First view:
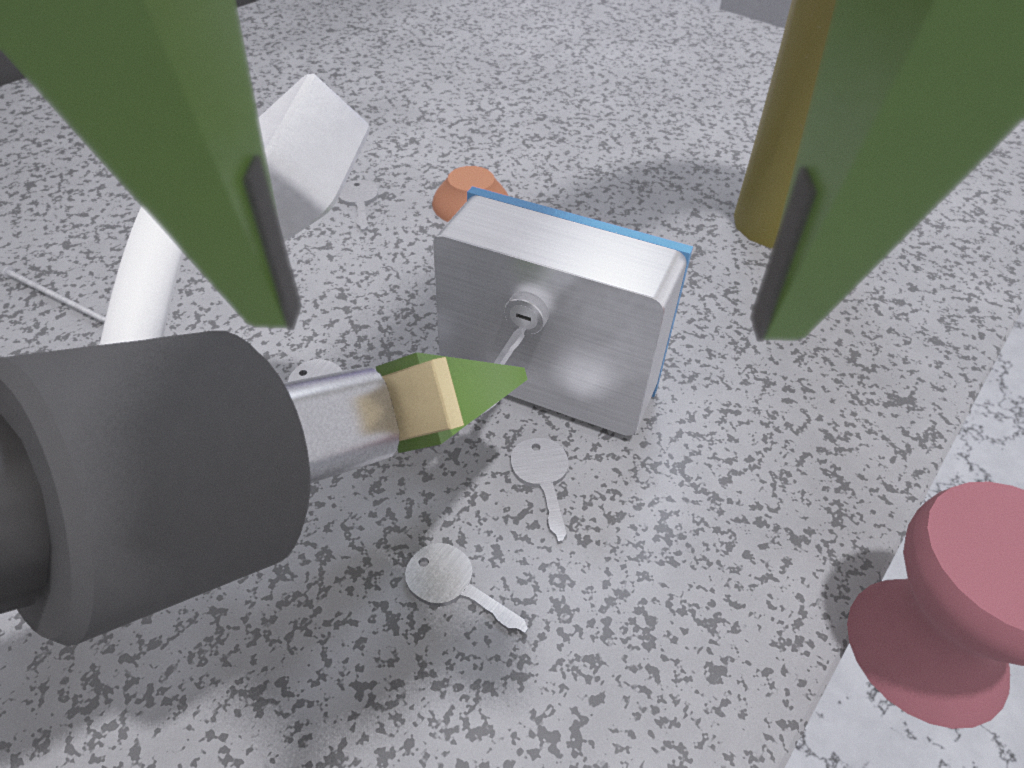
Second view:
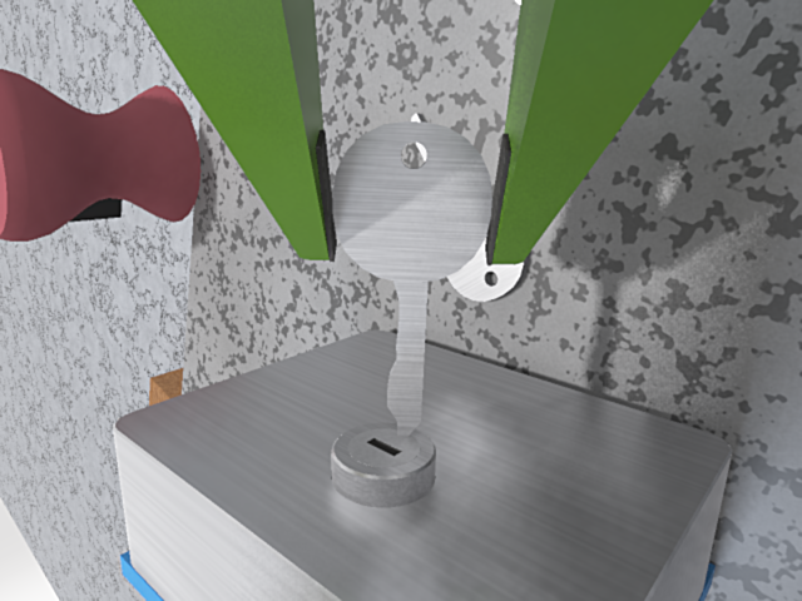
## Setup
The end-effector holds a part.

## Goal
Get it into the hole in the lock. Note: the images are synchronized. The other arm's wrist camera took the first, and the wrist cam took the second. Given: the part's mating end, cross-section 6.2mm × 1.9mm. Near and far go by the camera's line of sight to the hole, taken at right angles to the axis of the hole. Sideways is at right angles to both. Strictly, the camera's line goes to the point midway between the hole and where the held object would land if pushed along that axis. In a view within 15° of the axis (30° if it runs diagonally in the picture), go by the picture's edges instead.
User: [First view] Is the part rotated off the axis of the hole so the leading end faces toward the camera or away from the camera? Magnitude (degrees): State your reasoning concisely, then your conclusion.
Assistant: Leading end at x=523, y=327
20 mm back along its center line: x=503, y=359
If it were straight, that would be at x=503, y=358
The difference has a component of 0.6 px away from the camera
At about 1.67 px/mm, that's 0.6 / 1.67 = 0.4 mm
Its back end leans asin(0.4 / 20) = 1° that way, so its leading end points toward the camera
Answer: Toward, 1°
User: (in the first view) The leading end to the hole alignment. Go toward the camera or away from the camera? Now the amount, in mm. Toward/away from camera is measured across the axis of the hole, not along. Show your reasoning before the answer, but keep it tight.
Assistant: The first view: leading end at x=523, y=327, hole at x=523, y=317
The second view: leading end at x=402, y=433, hole at x=384, y=447
Let g be the gap along the axis, d the offset away from the first view's camera, and s the offset to the right in the first view
s ≈ 2.3 mm
In the first view it looks 3.4 mm out along the axis: 0.72 g + 0.7 d = 3.4
In the second view it looks 3.2 mm across the axis (right is positive): 0.9 d - 0.44 s = 3.2
Solving: g = 0.2 mm, d = 4.7 mm
Answer: Toward, 4.7 mm
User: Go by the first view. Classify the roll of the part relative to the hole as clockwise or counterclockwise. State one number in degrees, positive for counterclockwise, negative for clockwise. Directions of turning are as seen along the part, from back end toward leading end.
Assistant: +39
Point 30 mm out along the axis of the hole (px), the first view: x=492, y=364
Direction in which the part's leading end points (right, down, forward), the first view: [0.41, -0.67, 0.62]
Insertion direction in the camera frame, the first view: [0.41, -0.66, 0.64]
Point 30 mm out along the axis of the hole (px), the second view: x=386, y=274
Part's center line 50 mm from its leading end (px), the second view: x=414, y=139
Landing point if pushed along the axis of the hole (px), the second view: x=402, y=434
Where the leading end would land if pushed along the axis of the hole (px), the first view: x=523, y=327
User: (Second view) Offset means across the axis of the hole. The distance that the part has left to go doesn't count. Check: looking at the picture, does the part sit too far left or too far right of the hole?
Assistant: Too far right
